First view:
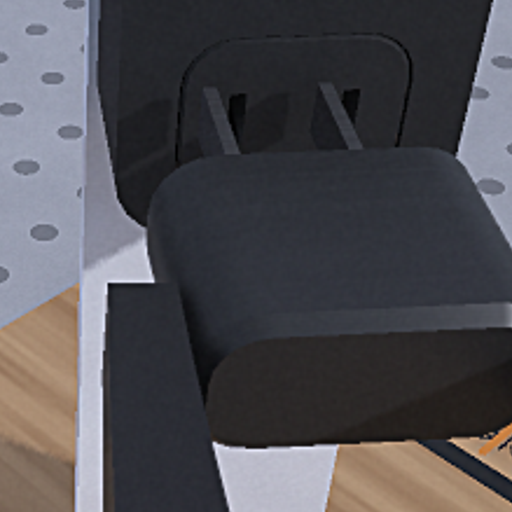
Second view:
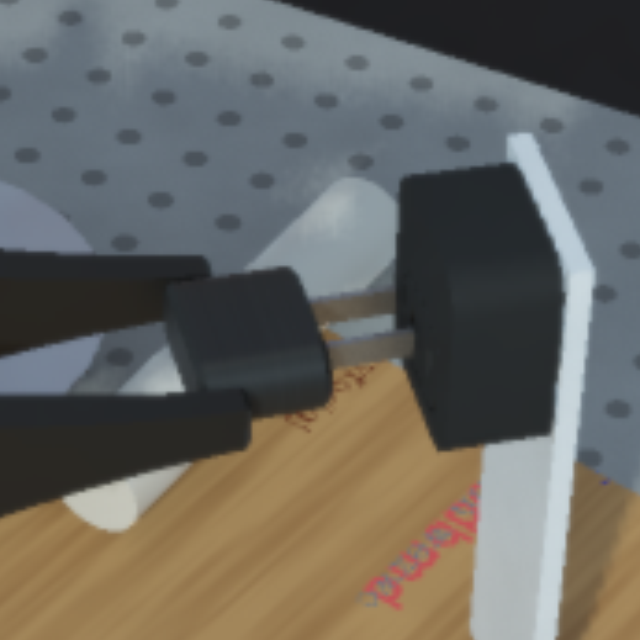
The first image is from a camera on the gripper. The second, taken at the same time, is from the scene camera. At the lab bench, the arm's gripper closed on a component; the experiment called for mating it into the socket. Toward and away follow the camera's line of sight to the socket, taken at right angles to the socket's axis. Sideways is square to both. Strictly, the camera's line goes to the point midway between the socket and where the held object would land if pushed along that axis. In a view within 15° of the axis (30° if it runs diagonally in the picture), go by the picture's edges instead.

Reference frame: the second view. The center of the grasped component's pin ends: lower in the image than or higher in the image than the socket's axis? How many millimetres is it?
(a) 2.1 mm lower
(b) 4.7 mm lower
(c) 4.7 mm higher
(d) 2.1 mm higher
c
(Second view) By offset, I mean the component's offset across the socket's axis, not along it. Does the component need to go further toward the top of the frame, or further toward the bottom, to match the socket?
Further toward the bottom
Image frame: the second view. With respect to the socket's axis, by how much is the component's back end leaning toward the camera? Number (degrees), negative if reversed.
0.9
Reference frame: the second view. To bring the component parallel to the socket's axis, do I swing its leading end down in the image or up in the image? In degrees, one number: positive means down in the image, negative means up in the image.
1.4
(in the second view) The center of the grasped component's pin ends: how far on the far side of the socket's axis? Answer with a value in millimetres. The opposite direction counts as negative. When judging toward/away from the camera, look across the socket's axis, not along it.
1.0
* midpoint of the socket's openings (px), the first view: [291, 117]
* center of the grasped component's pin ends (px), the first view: [263, 108]
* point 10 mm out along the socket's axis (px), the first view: [310, 167]
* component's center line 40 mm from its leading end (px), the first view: [360, 353]
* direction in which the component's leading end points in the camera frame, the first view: [-0.06, -0.65, 0.76]
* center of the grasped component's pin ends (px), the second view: [405, 319]
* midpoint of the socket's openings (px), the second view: [420, 342]
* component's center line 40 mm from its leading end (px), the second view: [204, 353]
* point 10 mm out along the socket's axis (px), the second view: [370, 349]
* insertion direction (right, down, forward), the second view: [0.94, -0.16, 0.30]
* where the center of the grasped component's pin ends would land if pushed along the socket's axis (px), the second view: [415, 318]
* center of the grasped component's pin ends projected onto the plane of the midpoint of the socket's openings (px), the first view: [259, 98]
